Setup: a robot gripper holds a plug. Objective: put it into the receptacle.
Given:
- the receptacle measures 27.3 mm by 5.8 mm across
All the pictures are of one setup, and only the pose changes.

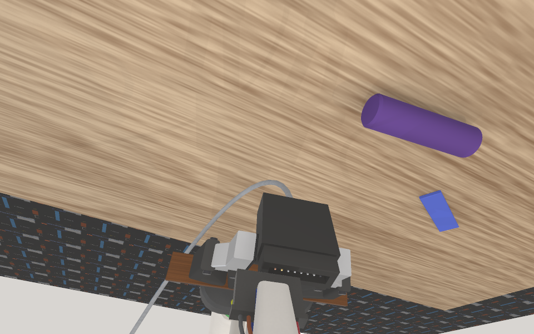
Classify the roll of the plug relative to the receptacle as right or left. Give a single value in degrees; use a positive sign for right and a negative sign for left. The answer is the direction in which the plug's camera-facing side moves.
0

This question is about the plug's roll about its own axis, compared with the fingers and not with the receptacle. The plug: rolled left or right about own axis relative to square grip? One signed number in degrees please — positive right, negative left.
0

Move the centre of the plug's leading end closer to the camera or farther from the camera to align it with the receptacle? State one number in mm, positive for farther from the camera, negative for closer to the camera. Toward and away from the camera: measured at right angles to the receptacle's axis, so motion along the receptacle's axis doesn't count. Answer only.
4.2
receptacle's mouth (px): (298, 275)

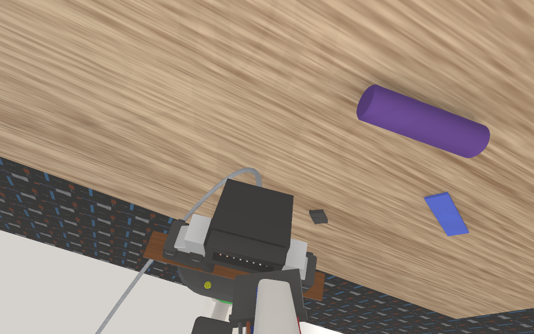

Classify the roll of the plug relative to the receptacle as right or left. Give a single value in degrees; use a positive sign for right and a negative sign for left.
-24

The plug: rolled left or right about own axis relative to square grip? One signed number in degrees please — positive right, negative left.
-24
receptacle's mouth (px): (243, 263)

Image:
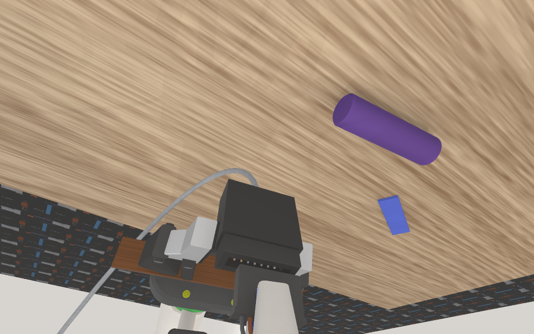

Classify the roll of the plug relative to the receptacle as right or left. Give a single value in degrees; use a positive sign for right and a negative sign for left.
0

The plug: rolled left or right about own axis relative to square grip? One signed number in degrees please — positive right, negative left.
9

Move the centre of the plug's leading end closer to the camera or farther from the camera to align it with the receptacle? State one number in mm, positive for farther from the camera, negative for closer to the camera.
-2.2
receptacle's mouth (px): (258, 268)

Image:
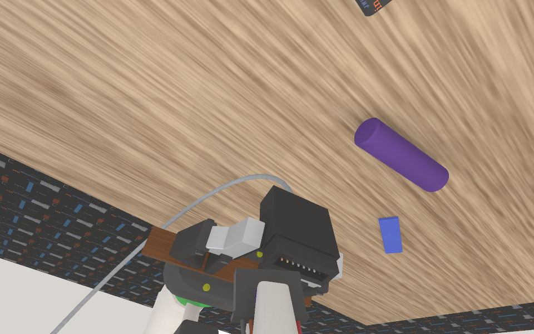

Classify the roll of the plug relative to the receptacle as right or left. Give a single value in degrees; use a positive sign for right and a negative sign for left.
-16

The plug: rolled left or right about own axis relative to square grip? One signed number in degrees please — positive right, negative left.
0

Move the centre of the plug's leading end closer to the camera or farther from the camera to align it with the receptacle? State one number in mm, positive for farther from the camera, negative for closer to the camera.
10.7
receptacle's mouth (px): (301, 269)

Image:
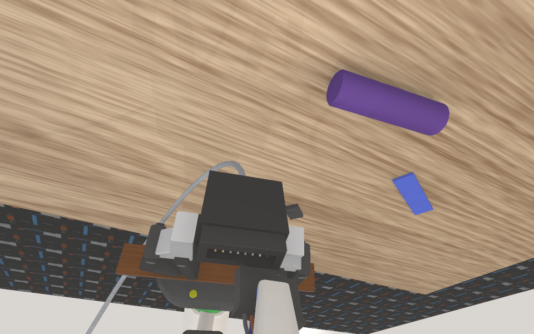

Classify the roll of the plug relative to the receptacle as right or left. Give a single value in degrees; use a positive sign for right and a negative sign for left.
16

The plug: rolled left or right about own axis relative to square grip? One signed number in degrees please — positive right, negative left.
16

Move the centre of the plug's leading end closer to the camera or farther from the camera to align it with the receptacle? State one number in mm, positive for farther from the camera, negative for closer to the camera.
-12.9
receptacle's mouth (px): (241, 256)

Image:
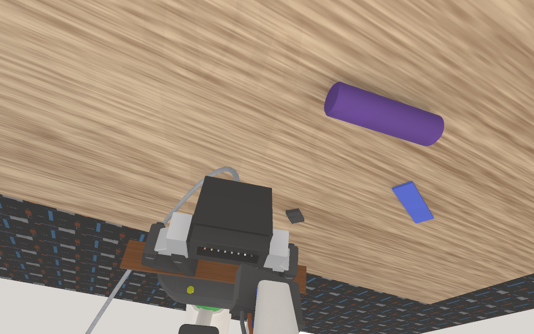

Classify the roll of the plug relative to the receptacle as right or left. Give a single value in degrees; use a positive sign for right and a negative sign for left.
14

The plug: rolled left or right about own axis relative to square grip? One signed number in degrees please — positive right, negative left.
14

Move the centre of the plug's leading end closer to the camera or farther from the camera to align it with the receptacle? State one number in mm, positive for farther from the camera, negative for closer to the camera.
-2.6
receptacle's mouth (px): (228, 255)

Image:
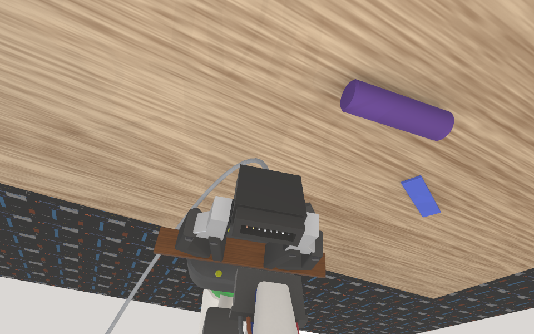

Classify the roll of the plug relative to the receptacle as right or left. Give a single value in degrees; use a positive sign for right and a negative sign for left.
0

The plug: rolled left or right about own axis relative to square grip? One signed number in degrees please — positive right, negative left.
0

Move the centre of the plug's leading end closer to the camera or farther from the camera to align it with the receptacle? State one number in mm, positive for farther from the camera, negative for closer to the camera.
0.0
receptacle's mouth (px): (268, 233)

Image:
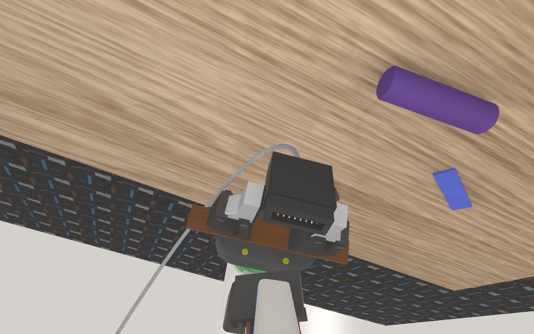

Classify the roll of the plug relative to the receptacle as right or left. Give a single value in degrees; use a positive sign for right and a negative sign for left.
-24

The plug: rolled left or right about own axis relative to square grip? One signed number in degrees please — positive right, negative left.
-24

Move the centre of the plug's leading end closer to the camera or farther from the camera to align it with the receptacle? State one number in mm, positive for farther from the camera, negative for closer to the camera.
0.8
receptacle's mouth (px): (297, 221)
